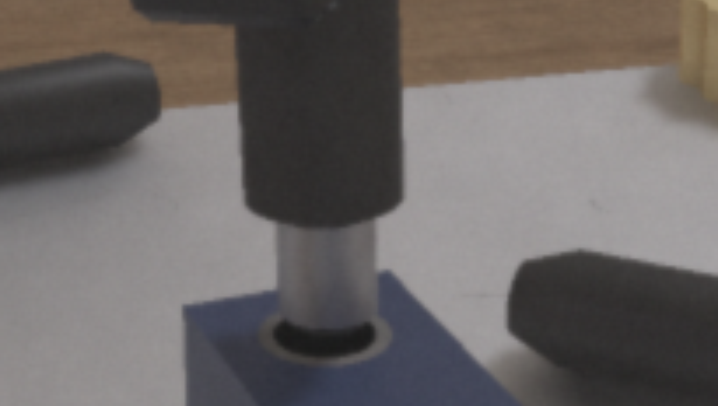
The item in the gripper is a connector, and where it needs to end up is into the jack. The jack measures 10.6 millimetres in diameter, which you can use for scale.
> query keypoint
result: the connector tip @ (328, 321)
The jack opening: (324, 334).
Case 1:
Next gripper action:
Tilt the connector's back end 3 degrees toward the viewer, pivoting on its tip. Shift the connector 1.4 mm toward the viewer. Then guide it straight in.
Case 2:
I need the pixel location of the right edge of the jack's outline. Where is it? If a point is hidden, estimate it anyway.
(377, 334)
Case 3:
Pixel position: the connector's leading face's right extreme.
(363, 321)
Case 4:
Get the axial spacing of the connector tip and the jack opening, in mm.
0.7 mm
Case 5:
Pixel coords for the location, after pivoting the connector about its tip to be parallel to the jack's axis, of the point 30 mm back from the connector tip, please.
(326, 51)
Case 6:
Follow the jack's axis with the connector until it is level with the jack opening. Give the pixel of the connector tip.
(329, 328)
